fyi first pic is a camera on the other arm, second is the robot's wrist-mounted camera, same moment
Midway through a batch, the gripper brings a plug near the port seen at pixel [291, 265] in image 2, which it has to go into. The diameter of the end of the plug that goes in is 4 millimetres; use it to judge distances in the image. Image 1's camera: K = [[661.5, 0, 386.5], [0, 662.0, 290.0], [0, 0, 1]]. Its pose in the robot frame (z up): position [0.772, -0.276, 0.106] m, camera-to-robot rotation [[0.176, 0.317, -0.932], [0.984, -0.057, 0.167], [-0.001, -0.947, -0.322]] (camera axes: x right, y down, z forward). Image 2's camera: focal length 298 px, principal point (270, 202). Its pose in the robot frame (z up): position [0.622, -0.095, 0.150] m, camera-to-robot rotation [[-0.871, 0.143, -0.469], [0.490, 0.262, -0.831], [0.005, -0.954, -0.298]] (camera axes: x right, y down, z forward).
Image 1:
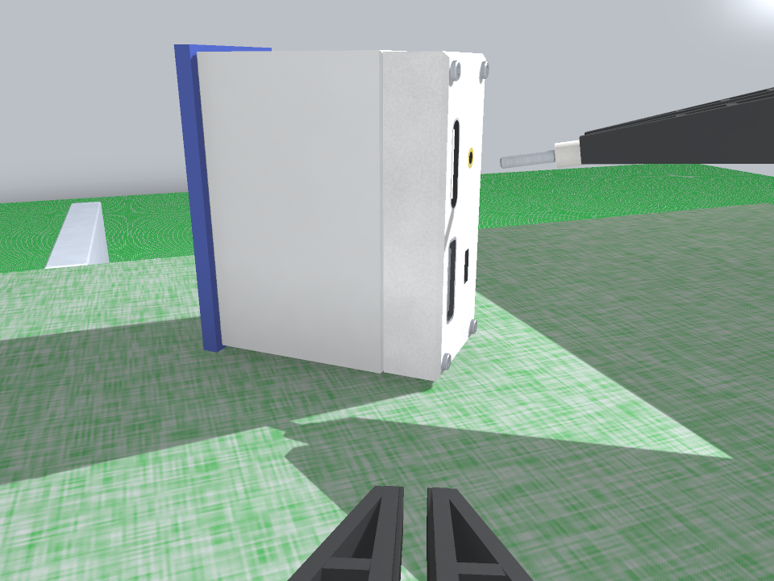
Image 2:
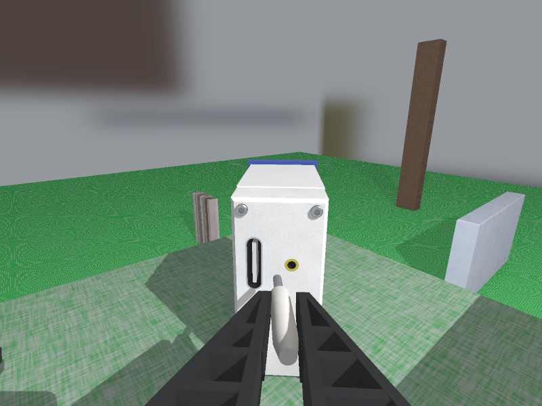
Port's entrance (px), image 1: (470, 157)
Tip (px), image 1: (500, 162)
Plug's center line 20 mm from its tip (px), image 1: (562, 155)
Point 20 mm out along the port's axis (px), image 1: (528, 160)
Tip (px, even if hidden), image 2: (277, 278)
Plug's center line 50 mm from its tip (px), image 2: (286, 342)
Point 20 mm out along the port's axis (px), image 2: (292, 287)
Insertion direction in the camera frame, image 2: [0.05, -0.30, 0.95]
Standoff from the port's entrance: 12 mm
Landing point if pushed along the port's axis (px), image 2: (277, 265)
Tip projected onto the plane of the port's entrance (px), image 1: (465, 160)

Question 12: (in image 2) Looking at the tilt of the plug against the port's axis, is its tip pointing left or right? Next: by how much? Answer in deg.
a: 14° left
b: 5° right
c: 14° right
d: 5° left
d

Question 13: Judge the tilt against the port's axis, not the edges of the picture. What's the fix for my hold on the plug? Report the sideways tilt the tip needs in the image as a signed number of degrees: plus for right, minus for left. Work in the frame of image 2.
5°

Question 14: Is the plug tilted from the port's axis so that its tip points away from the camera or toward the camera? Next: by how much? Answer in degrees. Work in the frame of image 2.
Away, 10°

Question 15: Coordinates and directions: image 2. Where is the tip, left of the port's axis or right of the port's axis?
Left

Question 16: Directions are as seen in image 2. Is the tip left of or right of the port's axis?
Left

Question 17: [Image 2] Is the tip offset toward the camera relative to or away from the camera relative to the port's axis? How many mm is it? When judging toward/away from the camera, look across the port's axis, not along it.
0 mm

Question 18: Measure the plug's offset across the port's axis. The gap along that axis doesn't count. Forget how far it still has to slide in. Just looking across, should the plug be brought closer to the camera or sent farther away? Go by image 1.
farther away

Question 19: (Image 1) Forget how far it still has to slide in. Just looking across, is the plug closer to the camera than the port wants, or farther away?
closer

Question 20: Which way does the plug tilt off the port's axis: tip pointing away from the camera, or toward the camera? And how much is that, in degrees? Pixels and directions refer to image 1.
Toward, 4°
